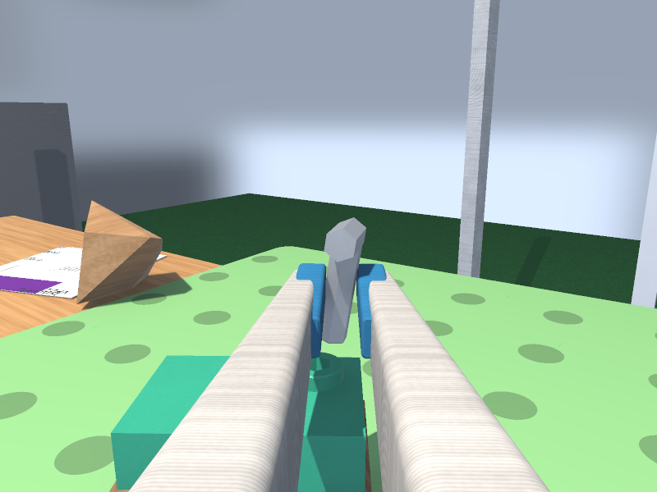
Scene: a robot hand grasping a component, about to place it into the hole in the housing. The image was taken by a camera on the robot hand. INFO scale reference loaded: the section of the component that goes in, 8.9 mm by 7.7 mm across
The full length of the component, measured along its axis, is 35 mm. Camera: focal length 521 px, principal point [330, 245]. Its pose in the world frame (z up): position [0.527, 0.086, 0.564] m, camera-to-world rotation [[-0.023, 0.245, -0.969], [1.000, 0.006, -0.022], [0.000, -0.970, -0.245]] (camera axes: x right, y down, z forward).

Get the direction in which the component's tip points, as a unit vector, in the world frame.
[-0.03, -0.15, -0.99]

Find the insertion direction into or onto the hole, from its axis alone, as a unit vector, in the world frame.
[0.00, 0.00, -1.00]

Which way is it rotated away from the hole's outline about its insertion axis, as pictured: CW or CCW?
CW

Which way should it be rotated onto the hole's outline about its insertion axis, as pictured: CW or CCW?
CCW

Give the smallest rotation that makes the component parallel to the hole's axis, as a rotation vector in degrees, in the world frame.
[9, -2, 0]

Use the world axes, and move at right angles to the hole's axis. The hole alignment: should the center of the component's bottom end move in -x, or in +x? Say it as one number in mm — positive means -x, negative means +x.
0.8

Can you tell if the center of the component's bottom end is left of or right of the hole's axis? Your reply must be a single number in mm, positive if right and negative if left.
4.7

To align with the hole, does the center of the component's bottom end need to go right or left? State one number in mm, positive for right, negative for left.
-4.7

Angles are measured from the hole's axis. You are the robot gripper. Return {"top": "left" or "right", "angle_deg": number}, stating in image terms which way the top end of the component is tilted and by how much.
{"top": "right", "angle_deg": 8}

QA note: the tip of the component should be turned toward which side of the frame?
Right

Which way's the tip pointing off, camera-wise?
Away from the camera.

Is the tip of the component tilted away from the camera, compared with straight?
Yes

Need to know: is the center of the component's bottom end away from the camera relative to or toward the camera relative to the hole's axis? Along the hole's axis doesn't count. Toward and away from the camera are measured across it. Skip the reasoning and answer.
toward

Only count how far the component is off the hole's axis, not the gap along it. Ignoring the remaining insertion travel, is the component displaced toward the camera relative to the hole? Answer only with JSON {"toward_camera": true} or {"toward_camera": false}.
{"toward_camera": true}

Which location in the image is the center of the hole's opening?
[315, 363]

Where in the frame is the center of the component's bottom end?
[331, 338]

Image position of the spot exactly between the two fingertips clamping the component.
[341, 279]

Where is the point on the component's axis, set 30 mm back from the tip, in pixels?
[348, 237]

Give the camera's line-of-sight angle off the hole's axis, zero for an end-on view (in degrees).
63 deg

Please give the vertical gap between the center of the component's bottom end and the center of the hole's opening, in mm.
8.4 mm

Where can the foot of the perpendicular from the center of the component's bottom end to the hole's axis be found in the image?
[315, 336]

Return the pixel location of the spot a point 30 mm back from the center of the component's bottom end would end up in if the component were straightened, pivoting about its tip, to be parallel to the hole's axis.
[331, 235]

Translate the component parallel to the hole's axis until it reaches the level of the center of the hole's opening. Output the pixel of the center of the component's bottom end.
[331, 364]

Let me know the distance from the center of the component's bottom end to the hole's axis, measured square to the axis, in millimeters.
4.8 mm
